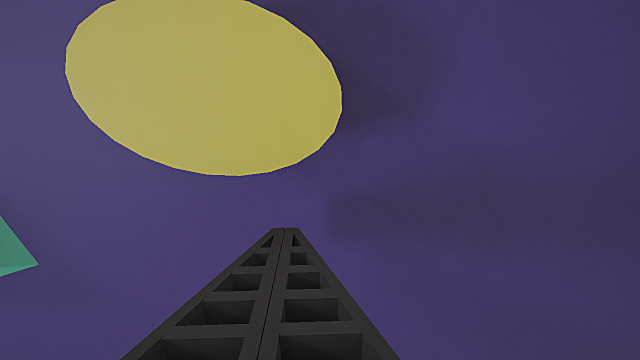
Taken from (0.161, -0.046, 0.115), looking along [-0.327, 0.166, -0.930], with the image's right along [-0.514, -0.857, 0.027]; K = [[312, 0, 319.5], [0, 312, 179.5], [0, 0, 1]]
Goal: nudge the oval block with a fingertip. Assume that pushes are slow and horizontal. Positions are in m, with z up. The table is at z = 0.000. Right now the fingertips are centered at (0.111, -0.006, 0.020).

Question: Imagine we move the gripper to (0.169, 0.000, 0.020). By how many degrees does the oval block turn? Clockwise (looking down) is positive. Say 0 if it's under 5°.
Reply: 30
